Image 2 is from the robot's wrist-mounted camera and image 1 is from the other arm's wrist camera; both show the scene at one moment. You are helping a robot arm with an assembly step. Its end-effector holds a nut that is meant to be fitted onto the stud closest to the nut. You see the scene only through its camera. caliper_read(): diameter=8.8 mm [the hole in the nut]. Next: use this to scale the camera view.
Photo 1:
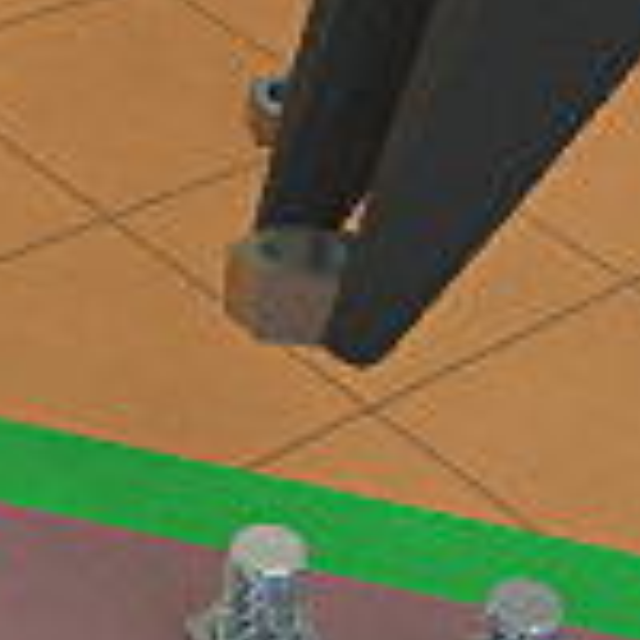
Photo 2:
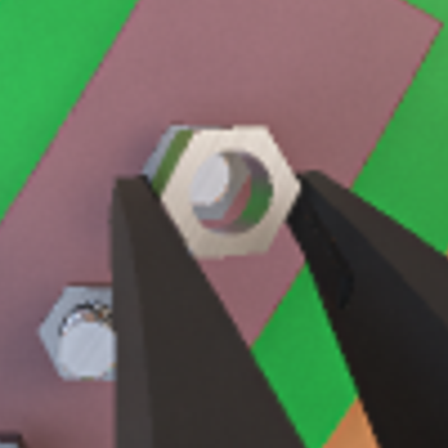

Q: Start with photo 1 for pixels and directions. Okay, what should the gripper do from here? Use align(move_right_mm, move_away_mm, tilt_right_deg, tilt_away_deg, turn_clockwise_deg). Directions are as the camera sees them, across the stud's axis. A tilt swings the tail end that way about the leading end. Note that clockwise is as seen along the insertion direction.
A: align(0.1, 0.0, 5, -13, 0)
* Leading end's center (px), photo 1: (303, 321)
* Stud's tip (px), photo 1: (269, 548)
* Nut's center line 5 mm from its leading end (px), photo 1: (306, 270)
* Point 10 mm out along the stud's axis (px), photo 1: (281, 470)
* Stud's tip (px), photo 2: (200, 176)
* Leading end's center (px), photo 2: (212, 187)
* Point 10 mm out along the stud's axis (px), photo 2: (203, 180)
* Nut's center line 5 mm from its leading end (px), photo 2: (226, 191)
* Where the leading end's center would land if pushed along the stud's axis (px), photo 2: (200, 175)
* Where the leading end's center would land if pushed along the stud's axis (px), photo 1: (268, 547)
